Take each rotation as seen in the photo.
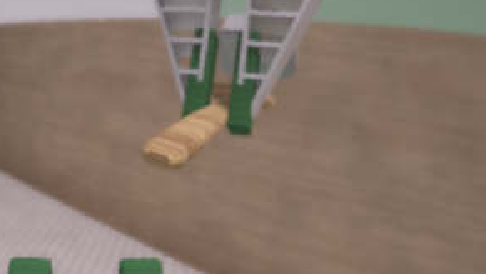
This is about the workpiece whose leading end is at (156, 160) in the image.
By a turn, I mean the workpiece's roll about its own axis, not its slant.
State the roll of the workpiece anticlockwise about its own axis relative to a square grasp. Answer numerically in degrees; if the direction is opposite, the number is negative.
-11
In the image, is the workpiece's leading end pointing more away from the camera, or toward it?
toward
